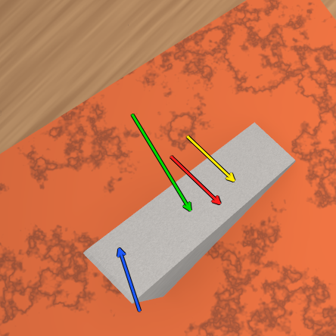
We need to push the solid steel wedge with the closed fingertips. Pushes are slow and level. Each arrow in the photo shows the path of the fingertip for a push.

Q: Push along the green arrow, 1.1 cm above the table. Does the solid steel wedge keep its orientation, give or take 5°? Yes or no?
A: No
